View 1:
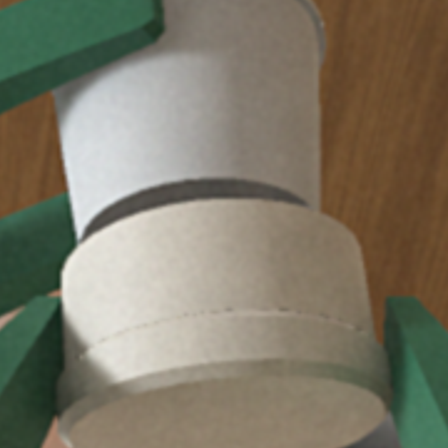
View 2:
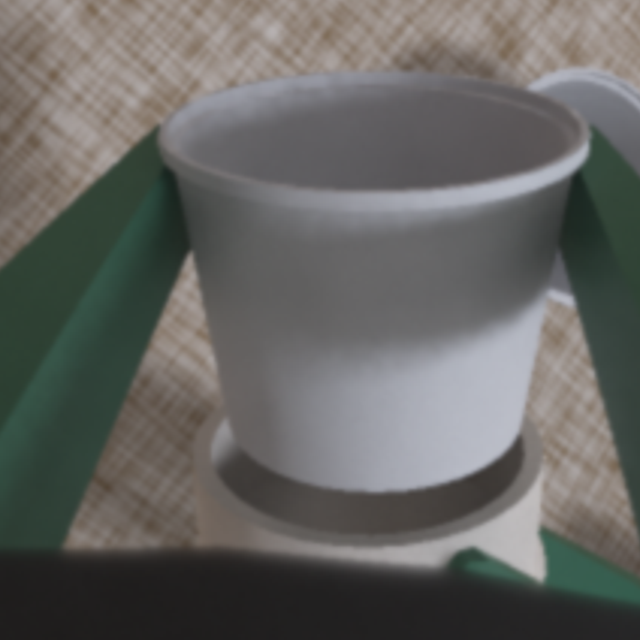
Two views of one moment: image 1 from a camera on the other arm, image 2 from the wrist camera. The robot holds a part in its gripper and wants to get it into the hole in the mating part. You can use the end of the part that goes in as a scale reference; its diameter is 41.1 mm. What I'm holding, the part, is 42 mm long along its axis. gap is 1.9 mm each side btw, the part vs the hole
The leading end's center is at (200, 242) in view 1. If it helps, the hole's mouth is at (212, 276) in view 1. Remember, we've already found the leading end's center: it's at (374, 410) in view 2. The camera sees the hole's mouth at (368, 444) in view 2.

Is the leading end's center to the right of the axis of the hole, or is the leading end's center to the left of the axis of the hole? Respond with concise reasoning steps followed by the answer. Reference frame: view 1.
Leading end at (200, 242), hole at (212, 276)
Gap along the axis ≈ 6.4 mm
Pushed straight in, it lands at (203, 276)
Its miss has a component of 9.2 px left
Scale that way ≈ 5.97 px/mm
Offset = 9.2 / 5.97 = 1.5 mm
Answer: left

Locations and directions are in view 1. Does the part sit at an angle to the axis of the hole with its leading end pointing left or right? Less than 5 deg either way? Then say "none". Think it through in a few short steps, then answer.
Leading end at (200, 242)
30 mm back along its center line: (187, 101)
If it were straight, that would be at (187, 101)
The difference has a component of 0.1 px left
At about 5.41 px/mm, that's 0.1 / 5.41 = 0.0 mm
Its rear end leans asin(0.0 / 30) = 0° that way
Answer: none
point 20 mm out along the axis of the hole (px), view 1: (203, 175)
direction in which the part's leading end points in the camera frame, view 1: [0.10, 0.91, -0.39]
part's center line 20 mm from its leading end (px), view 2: (374, 279)
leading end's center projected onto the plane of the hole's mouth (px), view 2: (374, 448)

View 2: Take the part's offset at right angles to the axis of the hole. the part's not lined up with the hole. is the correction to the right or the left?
to the left

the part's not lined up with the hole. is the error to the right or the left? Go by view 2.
to the right
